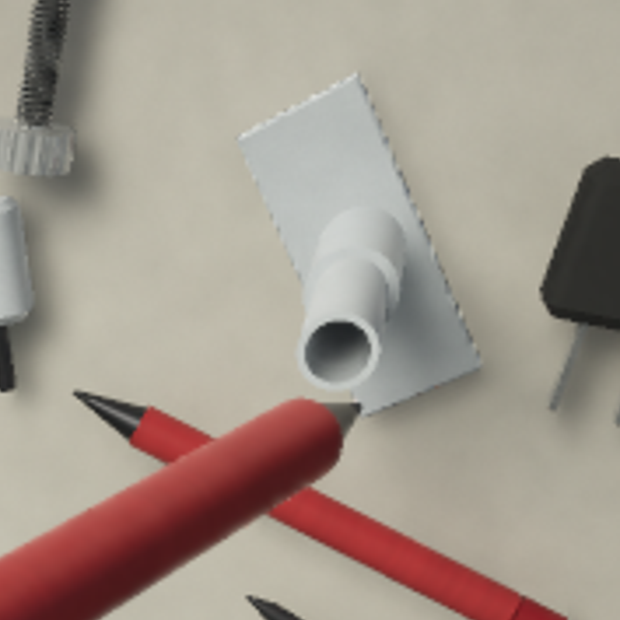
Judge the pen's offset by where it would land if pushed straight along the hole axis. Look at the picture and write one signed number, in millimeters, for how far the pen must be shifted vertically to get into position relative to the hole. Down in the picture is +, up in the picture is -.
+14.6 mm
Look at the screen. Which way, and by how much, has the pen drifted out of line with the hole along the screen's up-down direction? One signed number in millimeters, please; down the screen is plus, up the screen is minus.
-14.6 mm
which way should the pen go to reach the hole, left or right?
left
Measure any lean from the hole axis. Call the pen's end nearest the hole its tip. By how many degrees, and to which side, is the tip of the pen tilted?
20° to the right
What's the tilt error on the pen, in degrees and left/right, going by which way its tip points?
20° right
